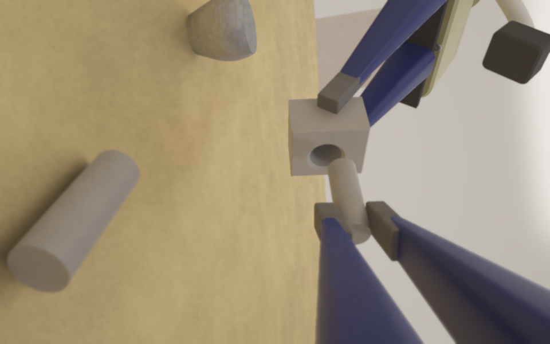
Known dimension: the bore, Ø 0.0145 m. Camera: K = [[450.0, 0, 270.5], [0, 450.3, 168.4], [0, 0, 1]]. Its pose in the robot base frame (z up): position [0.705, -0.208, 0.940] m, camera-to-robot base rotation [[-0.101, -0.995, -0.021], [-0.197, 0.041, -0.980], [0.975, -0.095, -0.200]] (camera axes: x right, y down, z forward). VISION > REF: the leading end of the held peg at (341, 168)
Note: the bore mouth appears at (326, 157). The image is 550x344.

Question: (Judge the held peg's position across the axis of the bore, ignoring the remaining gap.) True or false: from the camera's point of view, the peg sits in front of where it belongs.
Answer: True
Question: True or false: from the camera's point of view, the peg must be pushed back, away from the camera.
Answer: True
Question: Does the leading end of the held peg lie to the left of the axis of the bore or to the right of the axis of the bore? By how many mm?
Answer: 5.6 mm right
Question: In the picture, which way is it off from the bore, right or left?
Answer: right
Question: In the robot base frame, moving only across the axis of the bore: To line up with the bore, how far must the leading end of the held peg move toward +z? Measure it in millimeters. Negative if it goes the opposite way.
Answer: -5.6
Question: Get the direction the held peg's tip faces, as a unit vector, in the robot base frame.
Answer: [0.65, -0.75, -0.10]
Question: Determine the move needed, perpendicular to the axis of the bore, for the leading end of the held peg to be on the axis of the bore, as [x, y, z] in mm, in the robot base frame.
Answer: [-3.8, -3.2, -5.6]
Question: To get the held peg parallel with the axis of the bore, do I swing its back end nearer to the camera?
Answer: No
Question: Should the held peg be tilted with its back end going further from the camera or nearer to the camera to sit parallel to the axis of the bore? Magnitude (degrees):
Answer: 5 degrees further
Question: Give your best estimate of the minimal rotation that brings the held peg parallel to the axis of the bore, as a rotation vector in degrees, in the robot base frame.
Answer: [0, -1, 5]
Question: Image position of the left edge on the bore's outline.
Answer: (310, 160)
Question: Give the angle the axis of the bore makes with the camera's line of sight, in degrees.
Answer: 47
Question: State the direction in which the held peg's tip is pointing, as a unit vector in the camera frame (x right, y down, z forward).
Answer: [-0.02, -0.67, 0.74]
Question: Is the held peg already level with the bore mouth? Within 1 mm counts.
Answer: No
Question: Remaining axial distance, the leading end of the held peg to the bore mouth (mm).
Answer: 12.3 mm
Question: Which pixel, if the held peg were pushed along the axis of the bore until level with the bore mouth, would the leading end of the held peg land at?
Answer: (337, 148)
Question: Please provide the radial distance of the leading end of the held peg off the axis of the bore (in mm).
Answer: 7.4
